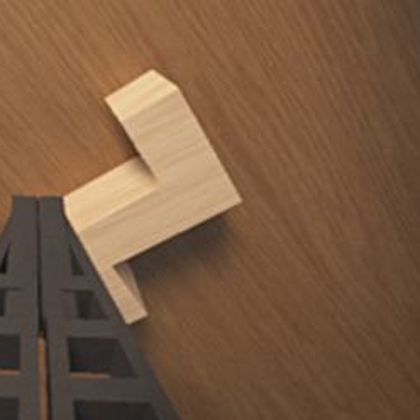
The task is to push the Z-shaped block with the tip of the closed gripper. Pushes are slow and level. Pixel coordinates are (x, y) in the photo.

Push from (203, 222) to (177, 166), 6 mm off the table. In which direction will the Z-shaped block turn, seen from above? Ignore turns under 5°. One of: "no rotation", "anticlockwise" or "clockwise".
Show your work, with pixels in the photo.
In the photo, it goes mostly up.
The center of mass is at (126, 207). Projected to the push's height, it's at (121, 197).
The push's line passes right of the center of mass.
Pushing up, right of the center of mass, turns it counterclockwise.
Answer: anticlockwise
